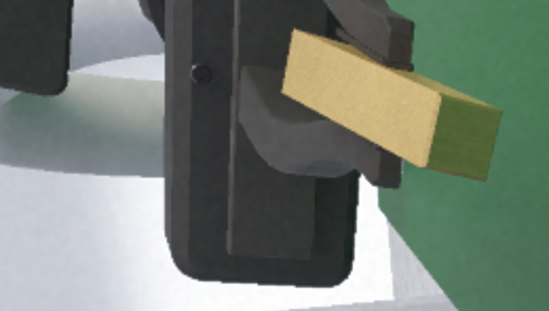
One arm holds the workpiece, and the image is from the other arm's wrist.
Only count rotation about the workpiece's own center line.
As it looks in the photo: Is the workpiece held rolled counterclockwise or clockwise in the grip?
Clockwise

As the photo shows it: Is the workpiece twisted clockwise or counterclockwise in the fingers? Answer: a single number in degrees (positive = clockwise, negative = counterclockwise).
+7.7
